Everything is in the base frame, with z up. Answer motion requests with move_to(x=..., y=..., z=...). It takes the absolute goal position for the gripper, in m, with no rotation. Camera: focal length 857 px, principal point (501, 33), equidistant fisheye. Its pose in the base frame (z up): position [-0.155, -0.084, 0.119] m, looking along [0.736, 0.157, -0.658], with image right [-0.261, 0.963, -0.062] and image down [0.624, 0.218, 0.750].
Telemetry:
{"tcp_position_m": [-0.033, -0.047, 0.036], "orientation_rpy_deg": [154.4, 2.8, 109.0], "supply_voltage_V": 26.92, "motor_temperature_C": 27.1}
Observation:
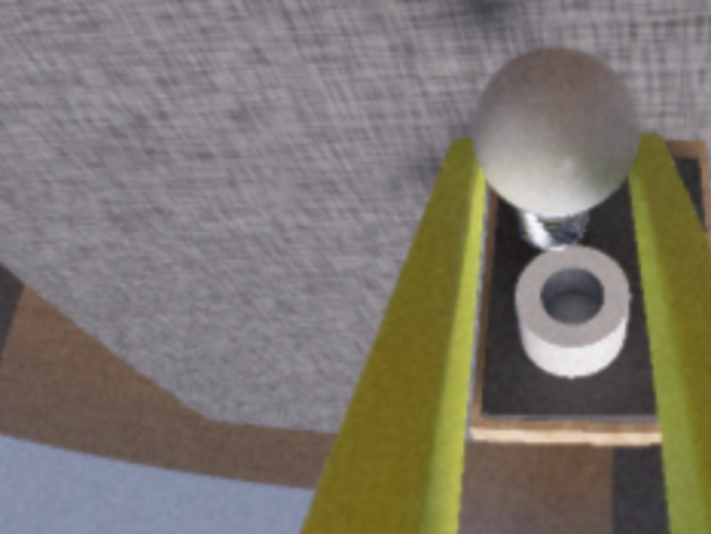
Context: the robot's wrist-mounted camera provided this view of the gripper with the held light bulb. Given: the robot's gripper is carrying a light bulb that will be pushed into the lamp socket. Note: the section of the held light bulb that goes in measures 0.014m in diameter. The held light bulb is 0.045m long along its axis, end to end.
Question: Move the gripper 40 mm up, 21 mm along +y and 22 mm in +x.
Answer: move_to(x=-0.011, y=-0.026, z=0.076)

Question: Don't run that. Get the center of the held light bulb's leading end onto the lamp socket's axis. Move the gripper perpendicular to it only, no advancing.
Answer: move_to(x=-0.034, y=-0.043, z=0.038)
